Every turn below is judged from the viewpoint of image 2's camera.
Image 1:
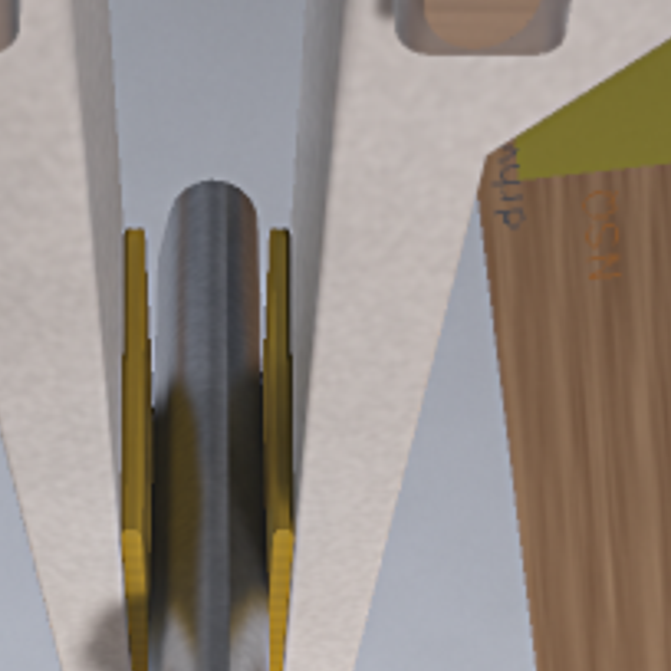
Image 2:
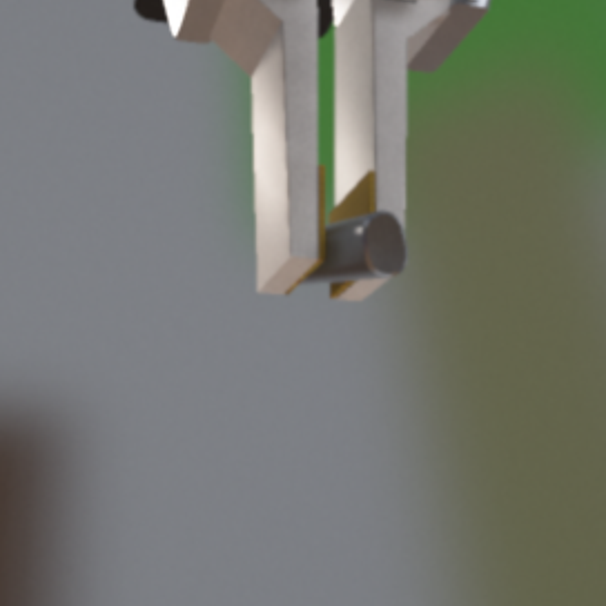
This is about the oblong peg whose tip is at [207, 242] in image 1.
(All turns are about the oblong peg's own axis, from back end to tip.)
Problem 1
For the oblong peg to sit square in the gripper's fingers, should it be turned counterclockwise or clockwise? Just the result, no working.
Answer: clockwise
